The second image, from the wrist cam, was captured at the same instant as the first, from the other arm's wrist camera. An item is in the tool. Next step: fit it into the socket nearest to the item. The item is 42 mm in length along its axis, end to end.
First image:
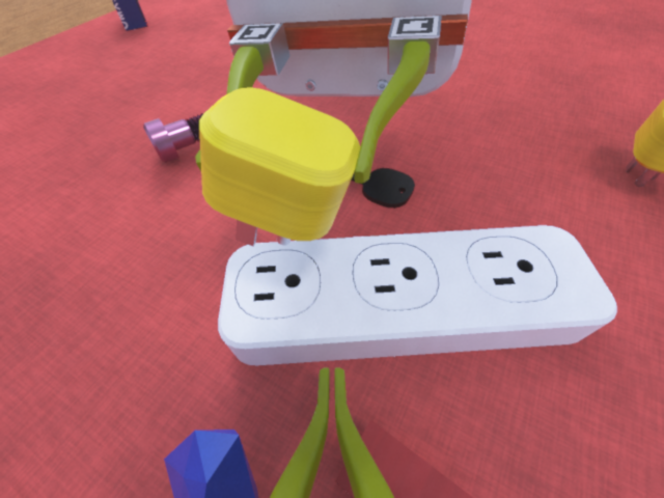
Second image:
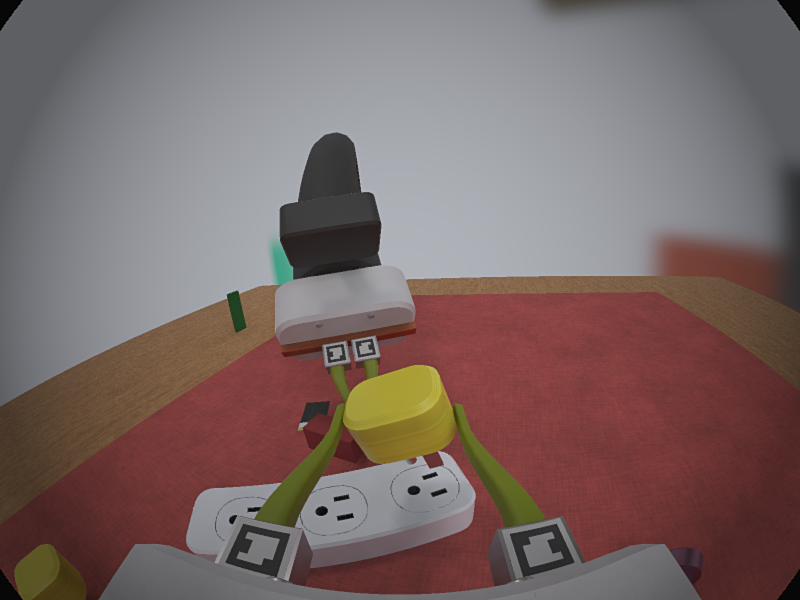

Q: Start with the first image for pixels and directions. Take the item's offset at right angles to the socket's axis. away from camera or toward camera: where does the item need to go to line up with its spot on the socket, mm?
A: toward camera, 3.4 mm
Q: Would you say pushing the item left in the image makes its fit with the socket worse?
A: No
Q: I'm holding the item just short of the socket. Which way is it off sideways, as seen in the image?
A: Right.
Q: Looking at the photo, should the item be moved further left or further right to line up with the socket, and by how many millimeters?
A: Further left, 1.1 mm
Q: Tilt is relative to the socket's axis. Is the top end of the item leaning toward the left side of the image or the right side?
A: Right side
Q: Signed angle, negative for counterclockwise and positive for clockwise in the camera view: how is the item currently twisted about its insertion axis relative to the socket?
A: 18°
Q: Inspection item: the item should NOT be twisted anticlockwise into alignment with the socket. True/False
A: False
